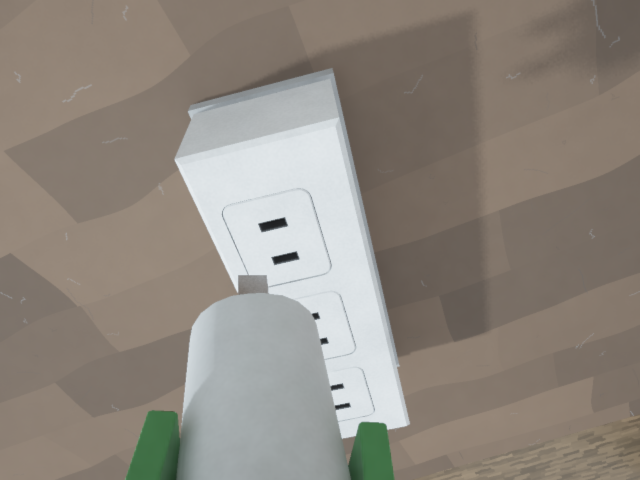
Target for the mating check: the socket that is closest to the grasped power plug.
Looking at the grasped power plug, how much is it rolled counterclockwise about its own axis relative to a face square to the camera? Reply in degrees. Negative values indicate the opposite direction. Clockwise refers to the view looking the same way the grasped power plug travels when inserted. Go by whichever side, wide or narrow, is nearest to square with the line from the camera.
-4
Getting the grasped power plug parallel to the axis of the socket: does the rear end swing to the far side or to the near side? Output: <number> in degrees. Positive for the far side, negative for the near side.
4
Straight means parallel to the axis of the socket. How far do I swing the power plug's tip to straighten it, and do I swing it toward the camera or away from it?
4°, toward the camera
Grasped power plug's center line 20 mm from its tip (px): (255, 364)
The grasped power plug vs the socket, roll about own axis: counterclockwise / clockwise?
Clockwise
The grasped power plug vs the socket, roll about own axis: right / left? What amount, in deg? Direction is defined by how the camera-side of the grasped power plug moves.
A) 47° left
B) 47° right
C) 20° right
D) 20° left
C
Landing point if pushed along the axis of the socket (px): (258, 218)
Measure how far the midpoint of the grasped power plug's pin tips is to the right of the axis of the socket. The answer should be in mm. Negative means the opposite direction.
-6.4
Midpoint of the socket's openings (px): (279, 242)
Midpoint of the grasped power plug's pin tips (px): (251, 299)
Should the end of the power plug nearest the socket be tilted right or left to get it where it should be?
right
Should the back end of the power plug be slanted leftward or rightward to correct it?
It should be slanted leftward.
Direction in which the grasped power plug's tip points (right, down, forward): [-0.17, -0.54, 0.83]
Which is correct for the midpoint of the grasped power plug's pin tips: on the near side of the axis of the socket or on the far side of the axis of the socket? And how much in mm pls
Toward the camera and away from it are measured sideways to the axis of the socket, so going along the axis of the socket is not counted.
7.8 mm to the near side
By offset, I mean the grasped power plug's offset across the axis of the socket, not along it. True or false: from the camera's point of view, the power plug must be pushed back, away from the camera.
True
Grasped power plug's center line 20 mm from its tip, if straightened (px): (245, 369)
